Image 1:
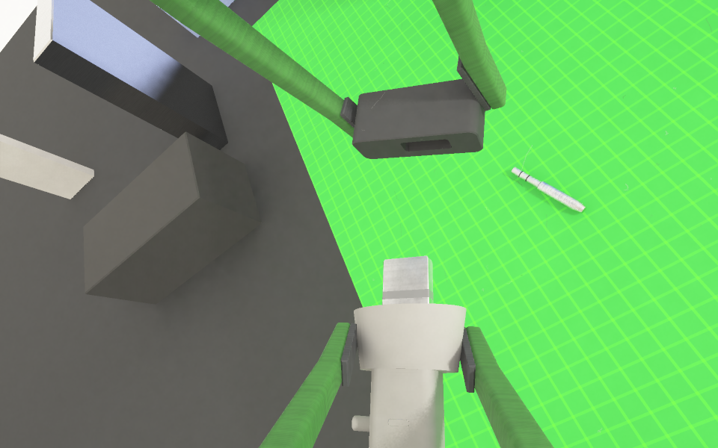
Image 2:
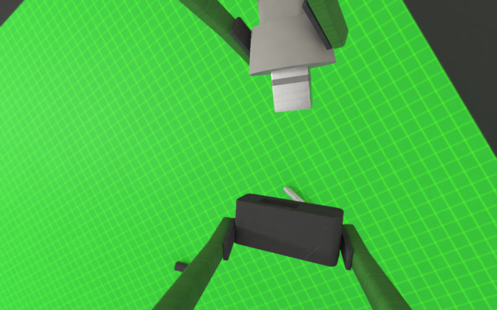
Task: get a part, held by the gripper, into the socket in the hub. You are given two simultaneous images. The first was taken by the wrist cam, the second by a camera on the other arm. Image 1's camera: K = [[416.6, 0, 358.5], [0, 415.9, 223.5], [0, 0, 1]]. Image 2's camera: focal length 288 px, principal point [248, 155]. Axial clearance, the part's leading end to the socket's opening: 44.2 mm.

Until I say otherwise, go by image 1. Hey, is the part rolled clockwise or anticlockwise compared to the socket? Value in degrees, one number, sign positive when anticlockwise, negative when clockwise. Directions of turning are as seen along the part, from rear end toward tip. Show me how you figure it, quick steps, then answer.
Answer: Across its tip, its midline runs from [387, 261] to [429, 258]
Matched to the socket, that would run from [387, 261] to [429, 258]
So it's rolled about 0°
Answer: 0
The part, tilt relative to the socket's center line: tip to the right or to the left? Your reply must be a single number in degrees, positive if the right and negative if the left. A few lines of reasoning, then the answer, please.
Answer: Tip at [407, 260]
50 mm back along its center line: [407, 410]
If it were straight, that would be at [393, 407]
The difference has a component of 14.5 px to the right
At about 3.12 px/mm, that's 14.5 / 3.12 = 4.6 mm
Its rear end leans asin(4.6 / 50) = 5° that way, so its tip points to the left
Answer: -5
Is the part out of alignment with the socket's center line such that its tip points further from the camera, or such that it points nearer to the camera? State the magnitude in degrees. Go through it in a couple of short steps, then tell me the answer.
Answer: If it were straight, the part would be seen about 80° from end-on
It's seen about 72° from end-on
Its rear end leans 80 - 72 = 8° nearer to the camera, so its tip points further from the camera
Answer: 8° further
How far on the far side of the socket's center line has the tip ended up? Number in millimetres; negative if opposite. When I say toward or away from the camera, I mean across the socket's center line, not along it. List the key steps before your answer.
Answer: Image 1: tip at [407, 260], socket at [425, 145]
Image 2: tip at [293, 110], socket at [279, 202]
Let g be the gap along the axis, d the offset away from image 1's camera, and s the offset to the right in image 1
s ≈ -2.5 mm
In image 1 it looks 41.1 mm out along the axis: 0.9 g + 0.43 d = 41.1
In image 2 it looks 3.7 mm across the axis (right is positive): 0.58 d - 0.81 s = 3.7
Solving: g = 44.3 mm, d = 2.9 mm
Answer: +2.9
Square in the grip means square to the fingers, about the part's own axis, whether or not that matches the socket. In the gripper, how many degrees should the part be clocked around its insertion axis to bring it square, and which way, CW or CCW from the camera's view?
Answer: 18° CW
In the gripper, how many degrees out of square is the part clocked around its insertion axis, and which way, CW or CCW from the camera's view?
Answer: 18° CCW
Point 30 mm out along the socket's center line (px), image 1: [418, 221]
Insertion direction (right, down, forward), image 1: [0.13, -0.96, 0.24]
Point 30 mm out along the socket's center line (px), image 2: [283, 140]
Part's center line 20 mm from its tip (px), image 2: [290, 65]
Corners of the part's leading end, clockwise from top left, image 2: [275, 112], [279, 111], [312, 108], [309, 108]
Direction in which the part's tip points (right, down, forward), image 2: [0.11, 0.98, 0.16]
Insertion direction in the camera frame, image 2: [-0.06, 0.99, 0.12]
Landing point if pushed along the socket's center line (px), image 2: [286, 203]
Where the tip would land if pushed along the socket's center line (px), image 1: [418, 148]
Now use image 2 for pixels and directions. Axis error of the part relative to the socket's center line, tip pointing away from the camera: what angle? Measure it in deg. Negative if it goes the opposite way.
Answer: +4
